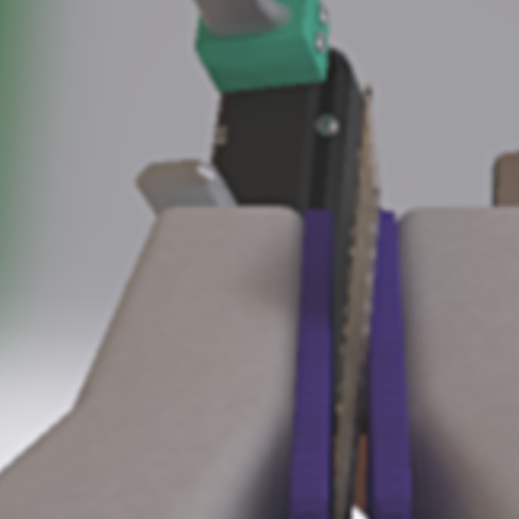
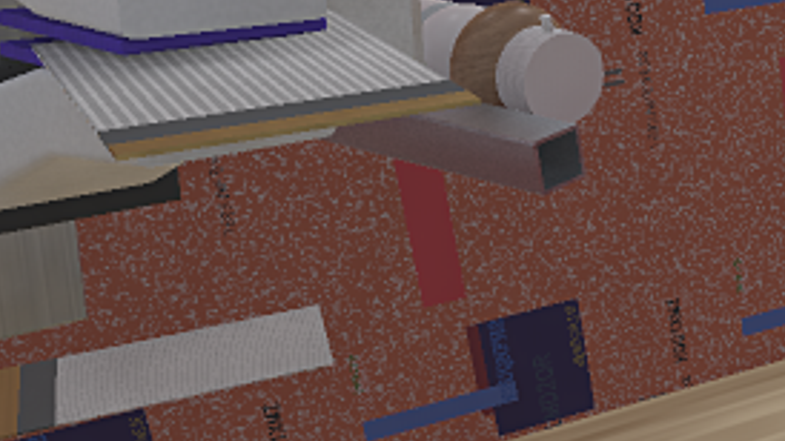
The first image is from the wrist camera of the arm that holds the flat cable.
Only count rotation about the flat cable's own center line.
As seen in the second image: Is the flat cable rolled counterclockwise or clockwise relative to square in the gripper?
counterclockwise
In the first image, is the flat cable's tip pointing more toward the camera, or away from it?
away
